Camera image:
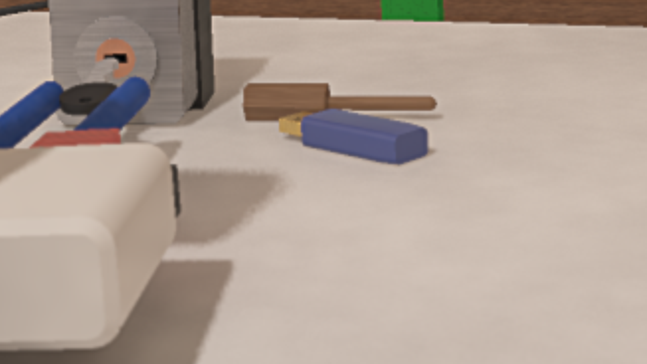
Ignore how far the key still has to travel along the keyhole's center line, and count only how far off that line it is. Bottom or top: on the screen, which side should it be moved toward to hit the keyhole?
bottom
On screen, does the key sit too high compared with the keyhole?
Yes
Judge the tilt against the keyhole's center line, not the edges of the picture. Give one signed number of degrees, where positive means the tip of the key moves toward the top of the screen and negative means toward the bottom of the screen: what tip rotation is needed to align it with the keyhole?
-9
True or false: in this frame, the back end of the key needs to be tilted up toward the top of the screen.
True
